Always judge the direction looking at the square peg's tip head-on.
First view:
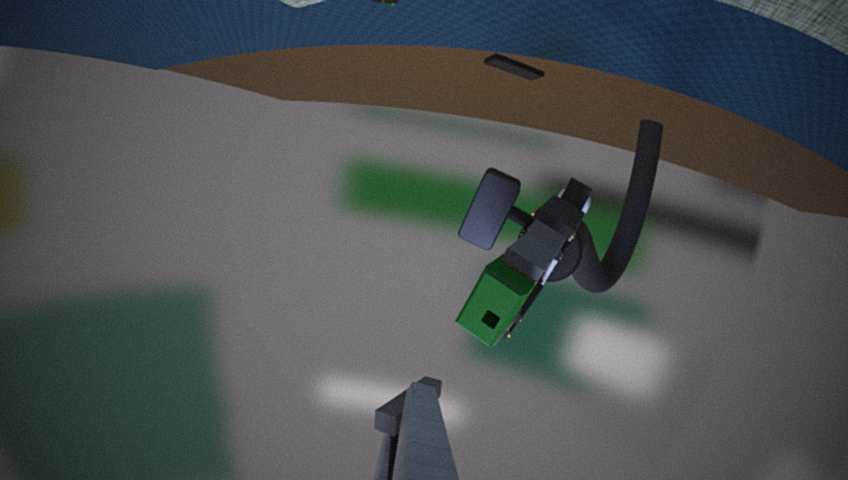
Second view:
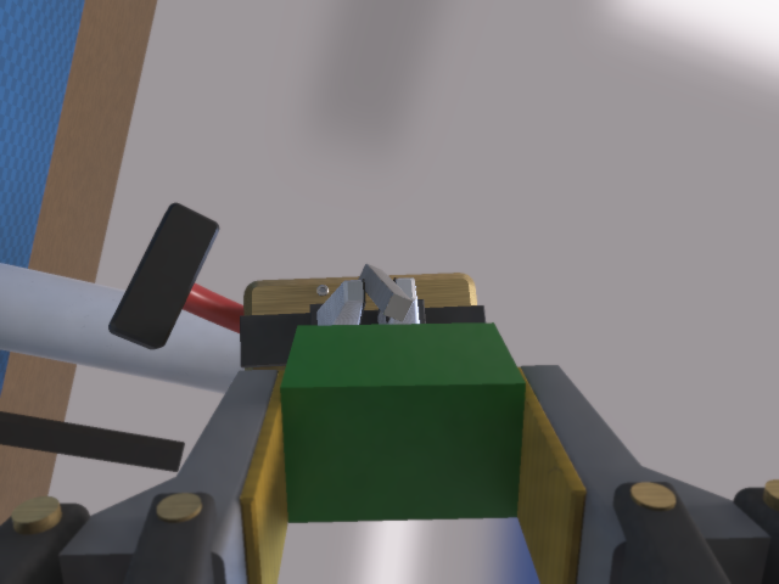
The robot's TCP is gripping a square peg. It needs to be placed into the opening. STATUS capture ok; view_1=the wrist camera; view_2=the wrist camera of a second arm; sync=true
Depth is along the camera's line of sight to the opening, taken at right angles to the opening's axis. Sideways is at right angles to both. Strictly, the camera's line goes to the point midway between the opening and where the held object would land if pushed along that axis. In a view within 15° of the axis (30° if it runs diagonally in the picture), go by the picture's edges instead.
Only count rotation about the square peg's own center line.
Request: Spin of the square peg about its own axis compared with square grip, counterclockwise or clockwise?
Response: clockwise
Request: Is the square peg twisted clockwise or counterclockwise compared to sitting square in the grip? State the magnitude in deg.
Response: clockwise, 27°
